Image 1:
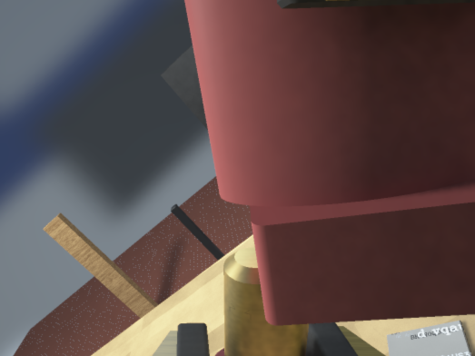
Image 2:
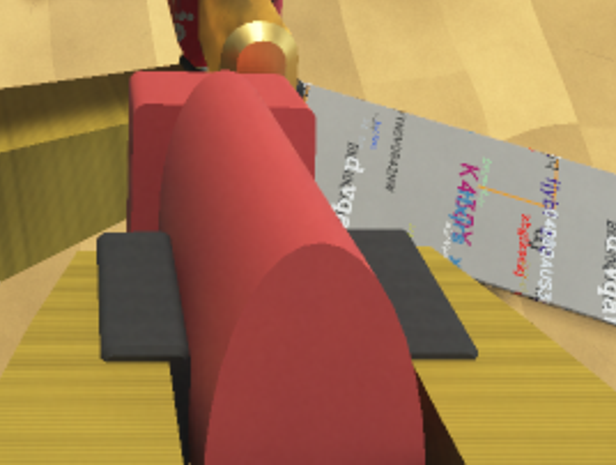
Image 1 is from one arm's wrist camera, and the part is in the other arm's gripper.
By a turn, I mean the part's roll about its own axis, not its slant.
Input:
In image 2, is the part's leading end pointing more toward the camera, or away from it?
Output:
Away
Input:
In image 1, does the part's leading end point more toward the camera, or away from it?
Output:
Away
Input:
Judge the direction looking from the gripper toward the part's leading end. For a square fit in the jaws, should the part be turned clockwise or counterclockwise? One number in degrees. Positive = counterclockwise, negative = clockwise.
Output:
2
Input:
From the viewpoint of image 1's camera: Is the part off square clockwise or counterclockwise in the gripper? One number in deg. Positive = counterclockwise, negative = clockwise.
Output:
-2
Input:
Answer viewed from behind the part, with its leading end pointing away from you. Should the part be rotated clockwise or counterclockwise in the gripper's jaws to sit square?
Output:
Counterclockwise
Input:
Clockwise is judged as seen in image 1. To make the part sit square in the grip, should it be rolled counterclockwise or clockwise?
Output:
Counterclockwise
